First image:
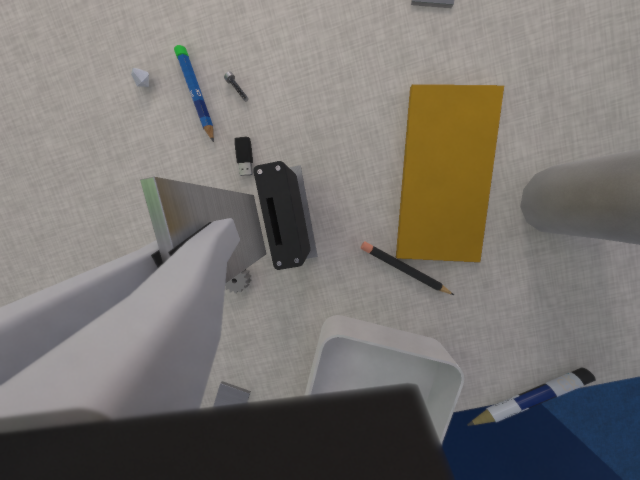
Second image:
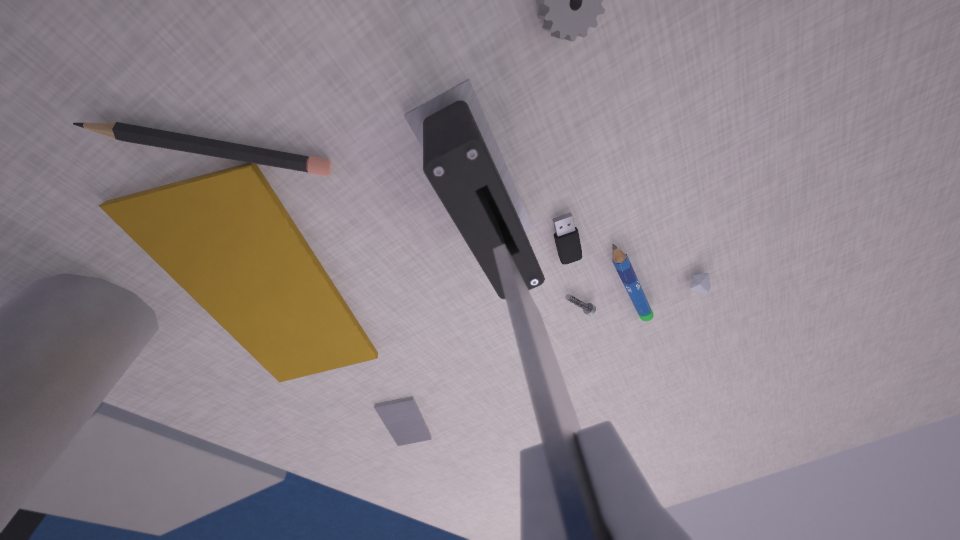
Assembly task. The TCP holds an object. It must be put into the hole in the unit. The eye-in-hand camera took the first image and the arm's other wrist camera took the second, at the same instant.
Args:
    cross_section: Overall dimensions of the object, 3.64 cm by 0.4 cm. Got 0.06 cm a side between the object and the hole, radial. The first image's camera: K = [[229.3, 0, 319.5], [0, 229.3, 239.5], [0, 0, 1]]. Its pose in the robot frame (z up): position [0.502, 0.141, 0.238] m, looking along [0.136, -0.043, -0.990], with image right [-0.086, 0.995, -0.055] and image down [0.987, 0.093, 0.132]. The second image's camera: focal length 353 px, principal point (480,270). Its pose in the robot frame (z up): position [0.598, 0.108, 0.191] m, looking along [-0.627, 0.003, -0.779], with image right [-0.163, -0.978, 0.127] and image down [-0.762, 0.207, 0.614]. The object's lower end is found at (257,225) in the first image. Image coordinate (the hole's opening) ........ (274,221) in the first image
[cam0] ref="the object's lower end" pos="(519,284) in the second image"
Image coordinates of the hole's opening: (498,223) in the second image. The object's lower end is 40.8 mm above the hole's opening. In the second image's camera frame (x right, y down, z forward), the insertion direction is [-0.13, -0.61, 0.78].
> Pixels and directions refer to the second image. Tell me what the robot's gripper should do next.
It's lined up and straight, so guide it straight in.
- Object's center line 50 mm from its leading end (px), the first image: (216,234)
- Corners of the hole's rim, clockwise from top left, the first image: (265,198), (272,197), (282,244), (275,245)
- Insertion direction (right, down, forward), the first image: [0.05, -0.13, 0.99]
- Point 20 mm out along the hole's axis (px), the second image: (507,249)
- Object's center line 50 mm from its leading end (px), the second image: (562,422)
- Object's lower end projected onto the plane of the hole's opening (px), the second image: (498,223)
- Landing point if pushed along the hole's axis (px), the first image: (274,221)
